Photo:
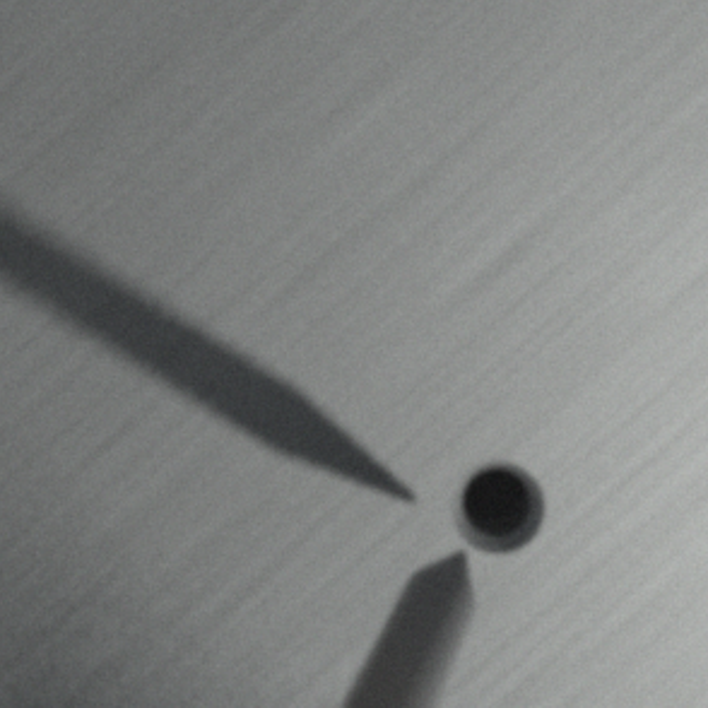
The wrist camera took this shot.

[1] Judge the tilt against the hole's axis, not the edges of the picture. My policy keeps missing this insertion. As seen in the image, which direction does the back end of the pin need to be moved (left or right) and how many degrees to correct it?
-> Right, 19 degrees
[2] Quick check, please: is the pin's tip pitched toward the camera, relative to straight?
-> No
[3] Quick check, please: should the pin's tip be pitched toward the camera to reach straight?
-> Yes
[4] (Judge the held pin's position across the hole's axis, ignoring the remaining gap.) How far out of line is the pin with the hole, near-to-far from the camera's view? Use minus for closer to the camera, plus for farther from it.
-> +1 mm
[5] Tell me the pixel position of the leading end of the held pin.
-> (462, 555)
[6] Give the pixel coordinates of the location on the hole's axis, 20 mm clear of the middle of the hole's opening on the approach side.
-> (561, 675)
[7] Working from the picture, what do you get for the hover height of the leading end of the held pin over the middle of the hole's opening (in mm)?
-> 3
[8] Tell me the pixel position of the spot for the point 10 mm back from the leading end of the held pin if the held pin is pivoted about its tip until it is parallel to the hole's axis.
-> (487, 637)
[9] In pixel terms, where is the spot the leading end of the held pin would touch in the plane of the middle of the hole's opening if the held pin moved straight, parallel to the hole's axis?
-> (455, 533)
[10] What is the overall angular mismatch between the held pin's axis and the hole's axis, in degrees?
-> 21
